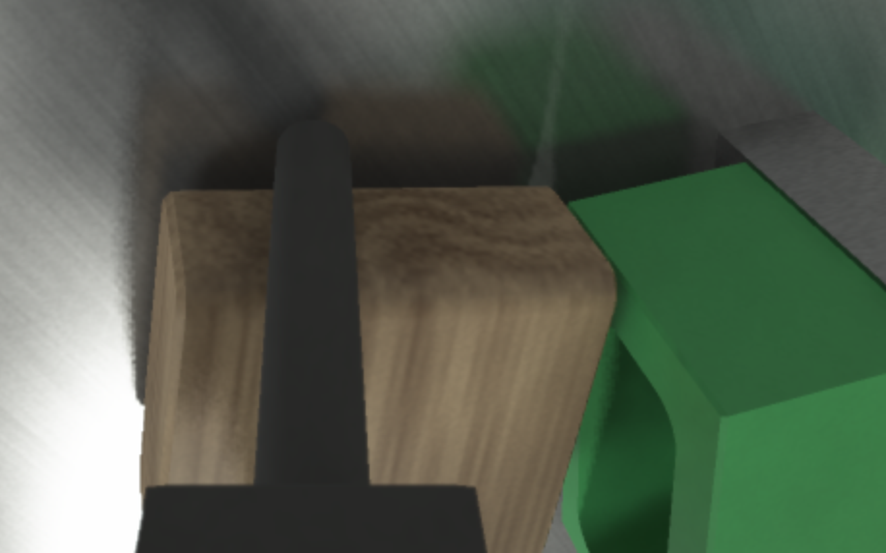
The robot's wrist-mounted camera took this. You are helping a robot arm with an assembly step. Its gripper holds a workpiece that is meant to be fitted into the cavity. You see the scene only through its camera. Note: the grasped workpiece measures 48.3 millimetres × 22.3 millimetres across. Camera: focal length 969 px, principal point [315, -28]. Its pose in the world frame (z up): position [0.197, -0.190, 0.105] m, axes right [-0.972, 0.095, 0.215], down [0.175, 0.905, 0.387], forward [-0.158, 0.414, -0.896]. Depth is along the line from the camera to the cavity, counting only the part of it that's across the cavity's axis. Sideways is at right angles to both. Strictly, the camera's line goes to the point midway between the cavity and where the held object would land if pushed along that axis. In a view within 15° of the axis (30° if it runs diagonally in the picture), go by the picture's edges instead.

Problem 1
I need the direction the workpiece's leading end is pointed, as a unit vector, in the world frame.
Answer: [-0.97, 0.23, 0.00]

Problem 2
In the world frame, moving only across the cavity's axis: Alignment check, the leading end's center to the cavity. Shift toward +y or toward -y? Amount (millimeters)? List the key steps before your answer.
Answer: Move toward the bottom of the picture ≈ 15.4 mm, along [0.00, 0.60, 0.80]
Move away from the viewer ≈ 4.7 mm, along [0.00, 0.80, -0.60]
y: 15.4 × 0.6 + 4.7 × 0.8 = 13.0 mm
Final answer: +y, 13.0 mm

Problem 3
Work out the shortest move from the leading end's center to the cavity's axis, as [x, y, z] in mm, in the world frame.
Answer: [0.0, 13.1, 9.4]

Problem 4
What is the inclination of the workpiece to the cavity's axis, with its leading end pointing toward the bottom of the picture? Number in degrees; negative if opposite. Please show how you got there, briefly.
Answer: Leading end at [544, 371]
50 mm back along its center line: [173, 395]
If it were straight, that would be at [177, 465]
The difference has a component of 62.2 px toward the top of the picture
At about 8.69 px/mm, that's 62.2 / 8.69 = 7.2 mm
Its back end leans asin(7.2 / 50) = 8° that way, so its leading end points toward the bottom of the picture
Final answer: 8

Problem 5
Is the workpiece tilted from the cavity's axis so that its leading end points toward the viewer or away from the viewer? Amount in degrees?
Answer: Away, 11°

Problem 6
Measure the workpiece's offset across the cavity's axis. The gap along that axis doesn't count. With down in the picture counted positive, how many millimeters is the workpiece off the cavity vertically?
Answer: -15.4 mm

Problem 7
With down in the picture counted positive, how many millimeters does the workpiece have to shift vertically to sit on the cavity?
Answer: 15.4 mm
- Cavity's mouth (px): [619, 484]
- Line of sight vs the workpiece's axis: 64°
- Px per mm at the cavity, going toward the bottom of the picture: 8.7
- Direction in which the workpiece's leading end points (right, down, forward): [0.97, 0.04, 0.25]
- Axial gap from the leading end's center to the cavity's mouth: 6.5 mm
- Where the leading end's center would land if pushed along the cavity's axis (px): [588, 360]
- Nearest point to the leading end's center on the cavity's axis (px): [574, 497]
